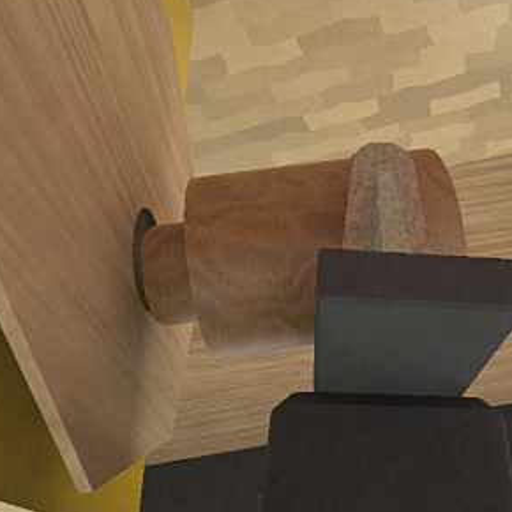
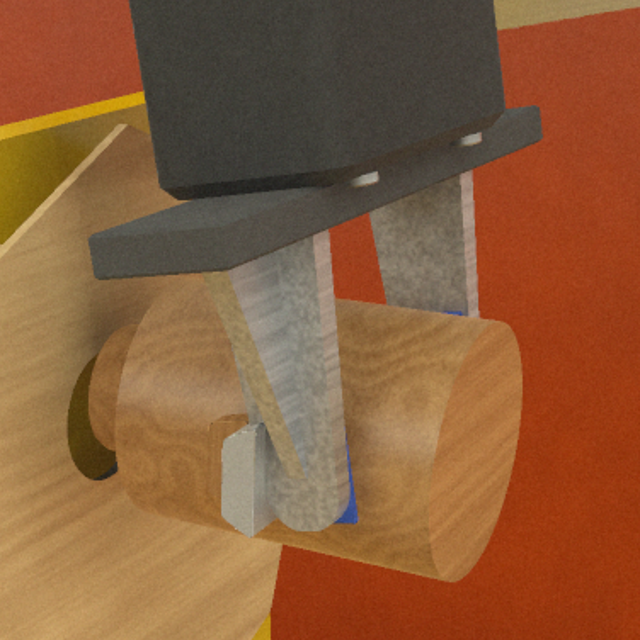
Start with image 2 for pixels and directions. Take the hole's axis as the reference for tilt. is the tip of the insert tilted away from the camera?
no
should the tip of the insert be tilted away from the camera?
yes
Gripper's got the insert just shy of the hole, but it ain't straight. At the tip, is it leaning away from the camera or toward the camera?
Toward
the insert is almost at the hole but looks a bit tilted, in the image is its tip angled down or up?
its tip is angled up.
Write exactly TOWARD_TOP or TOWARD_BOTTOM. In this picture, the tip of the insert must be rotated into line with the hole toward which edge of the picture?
TOWARD_BOTTOM
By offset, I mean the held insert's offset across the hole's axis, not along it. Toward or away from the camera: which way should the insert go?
Away from the camera
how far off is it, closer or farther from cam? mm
closer, 1.0 mm
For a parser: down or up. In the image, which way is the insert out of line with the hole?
up
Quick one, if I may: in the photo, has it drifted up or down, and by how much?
Up, 5.0 mm
